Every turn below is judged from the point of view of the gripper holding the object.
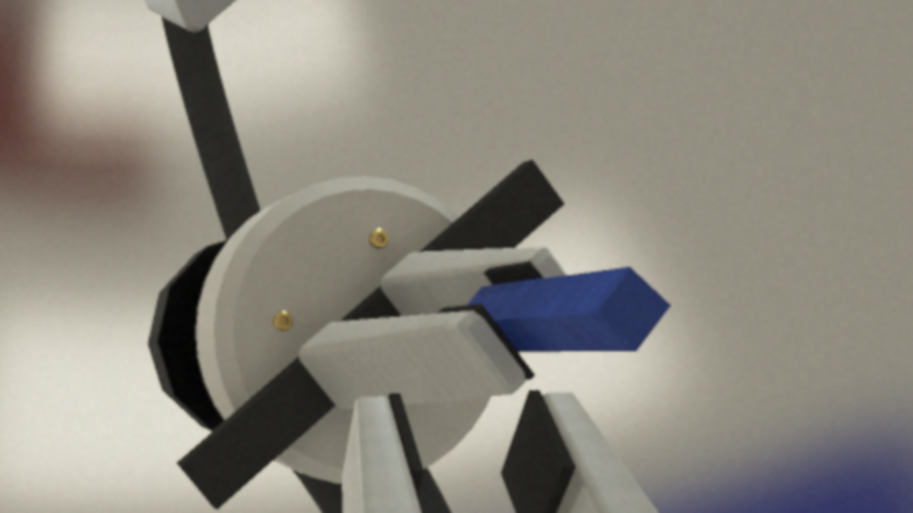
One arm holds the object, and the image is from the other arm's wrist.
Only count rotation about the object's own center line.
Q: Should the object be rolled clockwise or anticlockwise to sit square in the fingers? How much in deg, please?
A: anticlockwise, 11°

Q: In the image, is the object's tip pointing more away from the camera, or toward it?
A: toward
